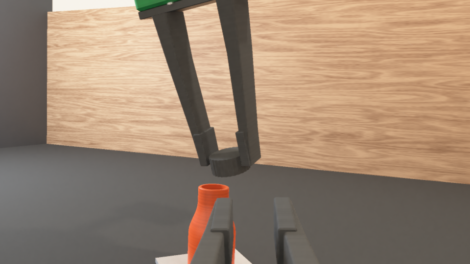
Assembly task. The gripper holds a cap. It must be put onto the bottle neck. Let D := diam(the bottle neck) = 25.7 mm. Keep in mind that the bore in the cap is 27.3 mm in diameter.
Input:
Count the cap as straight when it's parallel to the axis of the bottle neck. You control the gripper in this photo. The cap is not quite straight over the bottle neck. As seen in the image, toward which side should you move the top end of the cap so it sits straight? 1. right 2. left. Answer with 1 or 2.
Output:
1
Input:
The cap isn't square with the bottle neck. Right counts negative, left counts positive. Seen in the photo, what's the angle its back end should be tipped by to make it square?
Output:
-13°
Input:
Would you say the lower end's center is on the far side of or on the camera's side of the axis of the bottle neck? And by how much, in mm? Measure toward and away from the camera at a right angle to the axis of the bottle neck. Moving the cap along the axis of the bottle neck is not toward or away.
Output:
Can't tell exactly from this view: somewhere between 11.0 mm to the camera's side and 5.0 mm to the far side. A closer look or another angle would help.
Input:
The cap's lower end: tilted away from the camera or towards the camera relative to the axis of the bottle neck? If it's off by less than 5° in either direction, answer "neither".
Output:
away
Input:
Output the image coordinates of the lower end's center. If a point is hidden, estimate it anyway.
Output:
x=231, y=169
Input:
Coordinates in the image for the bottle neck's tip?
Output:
x=213, y=186
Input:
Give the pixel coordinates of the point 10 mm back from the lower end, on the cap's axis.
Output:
x=229, y=157
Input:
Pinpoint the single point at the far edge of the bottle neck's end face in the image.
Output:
x=214, y=183
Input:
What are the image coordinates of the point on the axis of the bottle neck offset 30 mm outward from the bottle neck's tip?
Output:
x=215, y=151
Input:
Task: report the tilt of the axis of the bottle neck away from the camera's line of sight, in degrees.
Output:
78
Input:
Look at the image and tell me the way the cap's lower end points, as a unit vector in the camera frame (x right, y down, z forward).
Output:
[0.19, 0.95, 0.24]
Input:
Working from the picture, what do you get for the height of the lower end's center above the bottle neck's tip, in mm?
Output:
16.8
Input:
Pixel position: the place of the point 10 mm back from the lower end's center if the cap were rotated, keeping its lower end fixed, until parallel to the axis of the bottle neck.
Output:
x=232, y=157
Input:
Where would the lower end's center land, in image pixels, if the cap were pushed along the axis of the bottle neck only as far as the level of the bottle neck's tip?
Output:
x=230, y=189
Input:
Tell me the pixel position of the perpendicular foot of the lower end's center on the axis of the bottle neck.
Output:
x=214, y=167
